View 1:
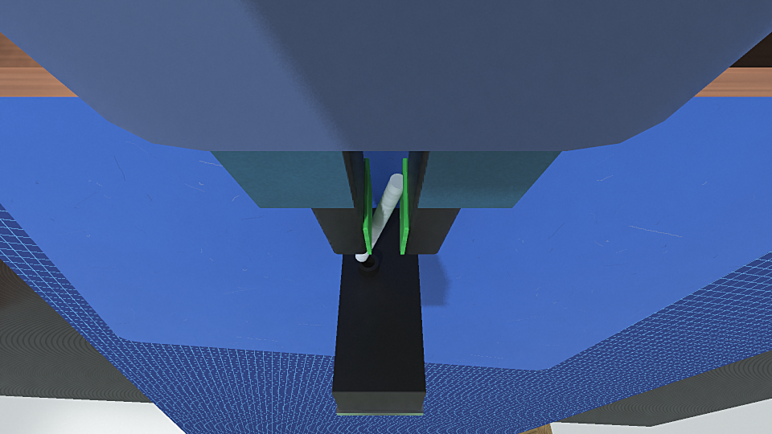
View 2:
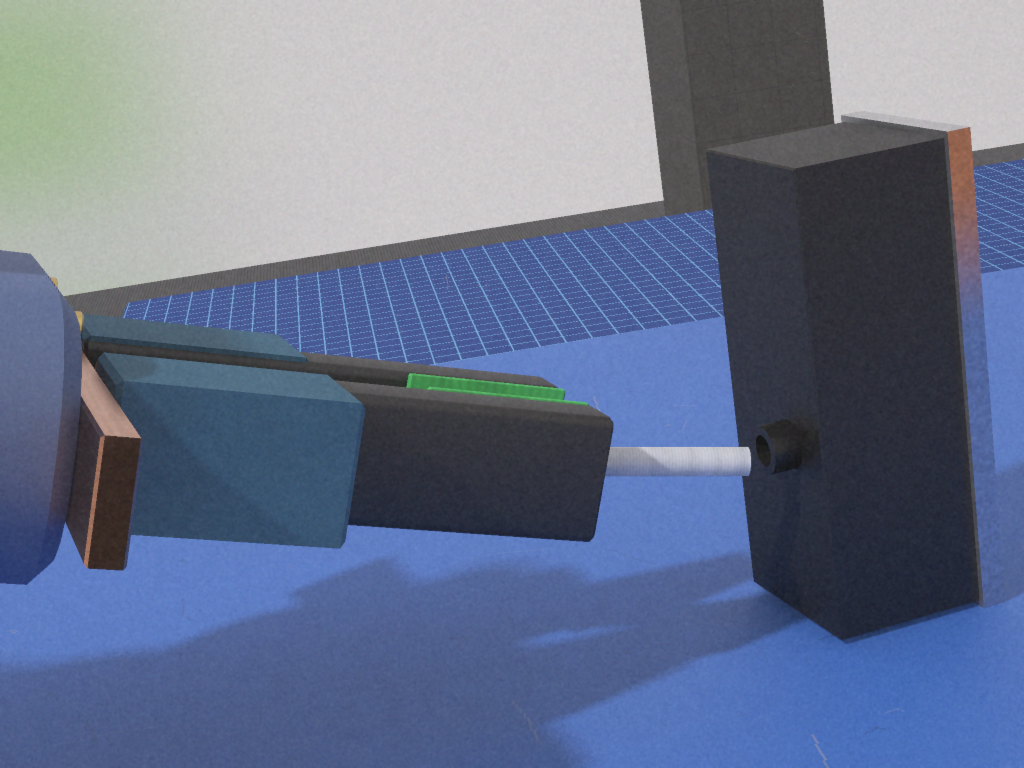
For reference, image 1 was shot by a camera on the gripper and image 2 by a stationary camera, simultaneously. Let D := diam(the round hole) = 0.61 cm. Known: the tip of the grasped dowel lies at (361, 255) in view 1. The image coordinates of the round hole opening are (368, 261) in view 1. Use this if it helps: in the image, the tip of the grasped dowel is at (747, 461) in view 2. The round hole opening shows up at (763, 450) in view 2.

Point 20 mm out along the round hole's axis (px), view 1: (366, 236)
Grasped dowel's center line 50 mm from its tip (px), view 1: (388, 200)
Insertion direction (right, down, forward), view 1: [0.00, 0.61, 0.79]
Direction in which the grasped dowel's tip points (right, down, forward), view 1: [-0.23, 0.45, 0.86]
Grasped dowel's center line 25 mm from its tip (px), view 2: (613, 461)
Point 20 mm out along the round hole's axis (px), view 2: (666, 475)
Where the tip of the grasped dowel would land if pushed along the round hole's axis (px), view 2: (770, 455)
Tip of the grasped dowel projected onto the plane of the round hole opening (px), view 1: (362, 261)
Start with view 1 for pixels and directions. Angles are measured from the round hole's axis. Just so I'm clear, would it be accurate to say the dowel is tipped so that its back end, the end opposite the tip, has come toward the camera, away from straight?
Yes
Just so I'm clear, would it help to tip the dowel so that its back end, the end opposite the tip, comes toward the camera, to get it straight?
No
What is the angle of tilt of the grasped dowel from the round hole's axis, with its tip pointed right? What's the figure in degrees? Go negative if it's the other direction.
-13
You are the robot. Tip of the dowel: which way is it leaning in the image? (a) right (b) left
b
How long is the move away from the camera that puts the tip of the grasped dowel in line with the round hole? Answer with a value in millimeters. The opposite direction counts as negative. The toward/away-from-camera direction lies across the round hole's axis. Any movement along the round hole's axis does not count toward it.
-1
